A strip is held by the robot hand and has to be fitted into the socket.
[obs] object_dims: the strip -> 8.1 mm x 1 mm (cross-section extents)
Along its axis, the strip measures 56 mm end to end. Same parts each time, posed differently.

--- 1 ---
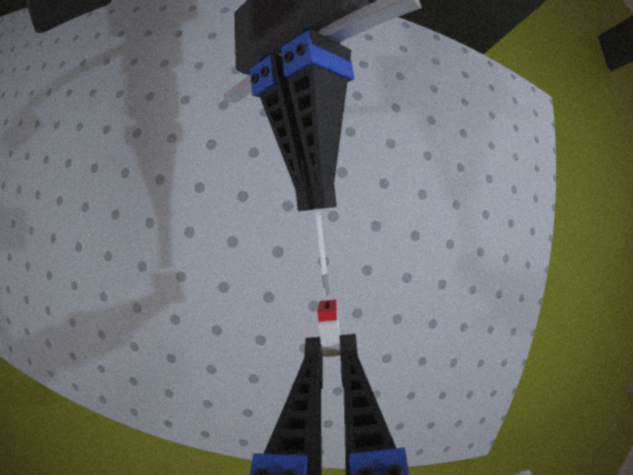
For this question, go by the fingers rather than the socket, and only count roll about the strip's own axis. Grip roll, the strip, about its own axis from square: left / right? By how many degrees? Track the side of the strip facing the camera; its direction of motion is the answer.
28.1 degrees right
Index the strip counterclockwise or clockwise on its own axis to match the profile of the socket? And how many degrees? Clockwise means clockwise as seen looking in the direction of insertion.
9.6 degrees counterclockwise
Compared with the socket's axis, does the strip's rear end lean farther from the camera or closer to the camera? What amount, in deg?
8.7 degrees farther
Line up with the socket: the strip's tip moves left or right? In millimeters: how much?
0.3 mm left
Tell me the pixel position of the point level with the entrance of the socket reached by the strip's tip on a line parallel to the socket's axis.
(327, 303)
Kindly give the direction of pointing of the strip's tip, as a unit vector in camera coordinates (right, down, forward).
[0.11, 0.99, -0.06]

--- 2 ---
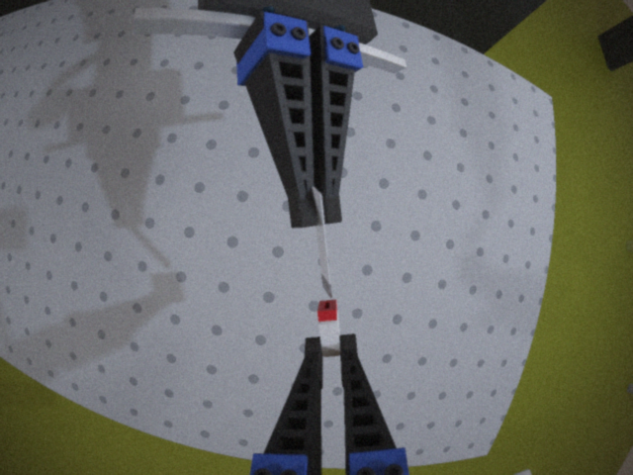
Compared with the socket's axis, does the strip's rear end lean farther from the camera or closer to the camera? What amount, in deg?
34.1 degrees closer
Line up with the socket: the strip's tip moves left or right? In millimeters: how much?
0.8 mm left
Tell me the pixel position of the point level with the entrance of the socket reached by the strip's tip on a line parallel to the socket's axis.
(328, 301)
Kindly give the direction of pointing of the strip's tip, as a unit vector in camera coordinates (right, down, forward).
[0.10, 0.77, 0.63]

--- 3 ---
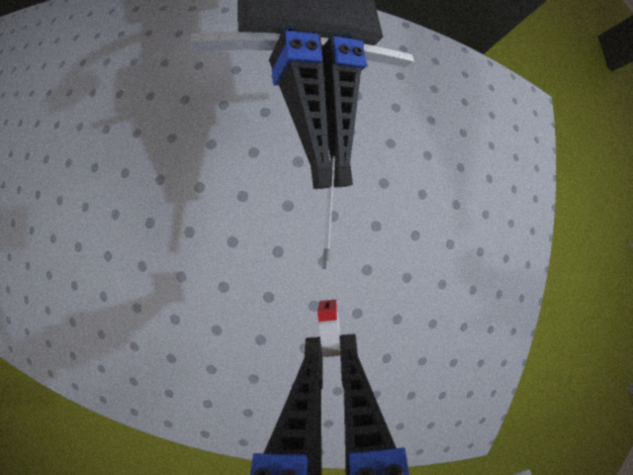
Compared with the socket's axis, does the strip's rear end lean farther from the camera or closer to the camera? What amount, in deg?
10.3 degrees farther
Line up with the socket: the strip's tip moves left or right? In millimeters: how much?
0.9 mm left
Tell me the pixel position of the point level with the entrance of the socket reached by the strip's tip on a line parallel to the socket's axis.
(328, 298)
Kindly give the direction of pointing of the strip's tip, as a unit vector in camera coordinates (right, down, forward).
[-0.07, 0.99, -0.08]

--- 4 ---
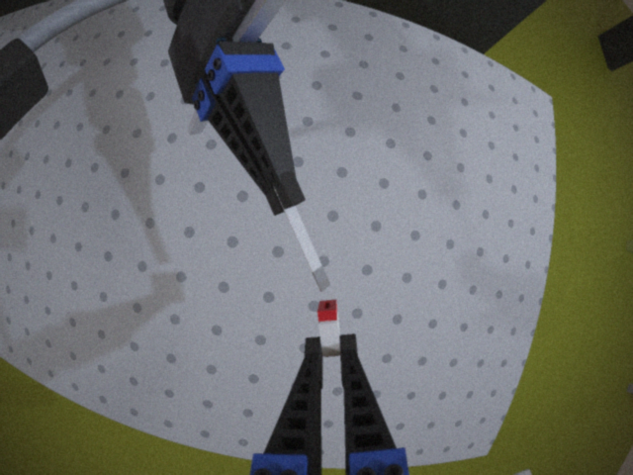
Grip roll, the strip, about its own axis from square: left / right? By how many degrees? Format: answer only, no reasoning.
16.2 degrees right
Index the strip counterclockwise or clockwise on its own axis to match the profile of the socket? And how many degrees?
29.5 degrees counterclockwise
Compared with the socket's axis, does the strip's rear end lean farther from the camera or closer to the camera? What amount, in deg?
2.4 degrees farther
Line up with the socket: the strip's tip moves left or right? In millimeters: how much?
0.2 mm left
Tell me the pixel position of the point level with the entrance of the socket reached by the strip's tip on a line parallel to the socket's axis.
(327, 303)
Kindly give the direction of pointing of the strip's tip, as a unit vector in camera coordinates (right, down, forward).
[0.41, 0.91, 0.04]

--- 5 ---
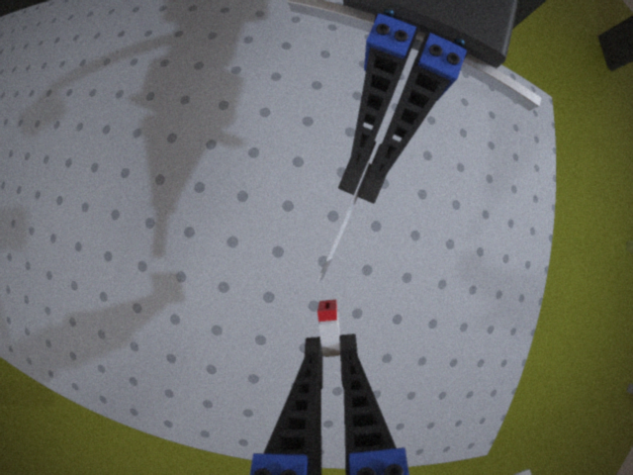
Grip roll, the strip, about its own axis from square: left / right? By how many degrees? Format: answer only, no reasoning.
10.2 degrees left
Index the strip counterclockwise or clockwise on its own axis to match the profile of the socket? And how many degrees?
12.2 degrees counterclockwise
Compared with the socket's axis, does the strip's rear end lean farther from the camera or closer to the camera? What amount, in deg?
5.9 degrees closer
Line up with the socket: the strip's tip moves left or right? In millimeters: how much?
1.9 mm right
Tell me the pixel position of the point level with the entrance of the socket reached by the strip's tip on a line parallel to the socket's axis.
(323, 305)
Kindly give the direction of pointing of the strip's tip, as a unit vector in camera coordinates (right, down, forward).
[-0.38, 0.91, 0.17]

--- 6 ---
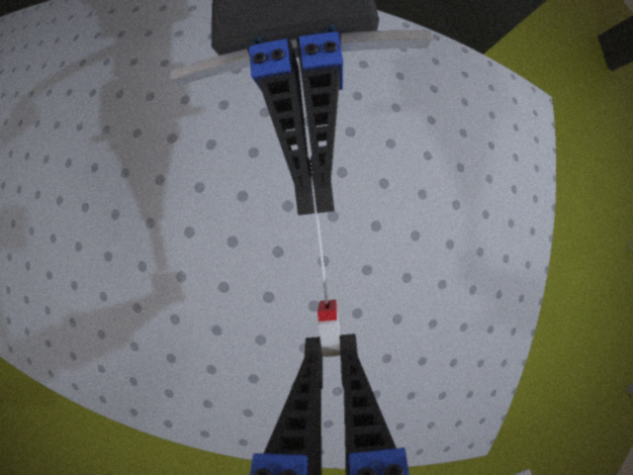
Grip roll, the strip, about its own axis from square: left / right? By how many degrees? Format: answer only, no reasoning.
0.0 degrees
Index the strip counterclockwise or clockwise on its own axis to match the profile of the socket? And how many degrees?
0.0 degrees
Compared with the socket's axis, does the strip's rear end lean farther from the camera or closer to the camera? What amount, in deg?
0.0 degrees
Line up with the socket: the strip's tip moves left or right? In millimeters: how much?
0.0 mm
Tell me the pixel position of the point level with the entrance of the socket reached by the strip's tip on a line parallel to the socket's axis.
(327, 305)
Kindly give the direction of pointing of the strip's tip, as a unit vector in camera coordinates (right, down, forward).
[0.12, 0.99, 0.09]

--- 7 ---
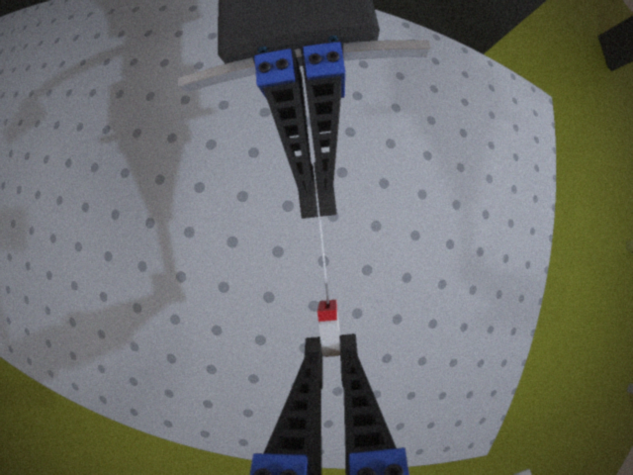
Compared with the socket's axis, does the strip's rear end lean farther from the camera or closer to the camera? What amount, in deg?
1.2 degrees farther
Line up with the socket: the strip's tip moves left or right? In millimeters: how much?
0.6 mm left
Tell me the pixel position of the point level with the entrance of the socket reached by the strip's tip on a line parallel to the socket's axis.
(328, 301)
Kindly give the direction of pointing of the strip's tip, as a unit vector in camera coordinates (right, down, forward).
[0.10, 0.99, 0.07]

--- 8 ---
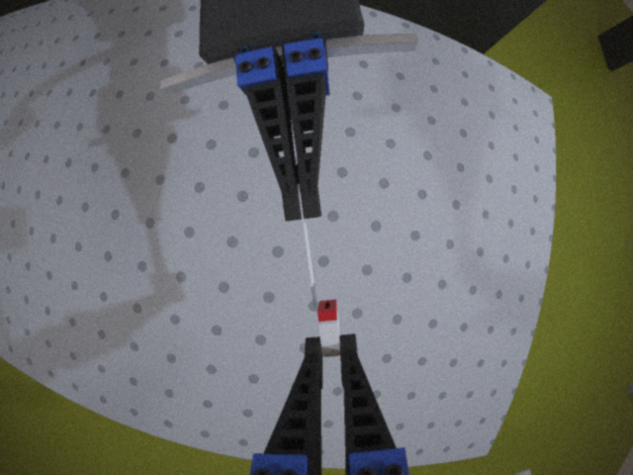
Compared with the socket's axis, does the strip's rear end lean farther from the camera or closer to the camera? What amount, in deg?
0.1 degrees farther
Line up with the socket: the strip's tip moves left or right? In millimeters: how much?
5.5 mm right
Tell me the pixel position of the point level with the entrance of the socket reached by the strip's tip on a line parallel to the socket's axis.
(315, 305)
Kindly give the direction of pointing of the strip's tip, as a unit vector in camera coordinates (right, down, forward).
[0.13, 0.99, 0.09]
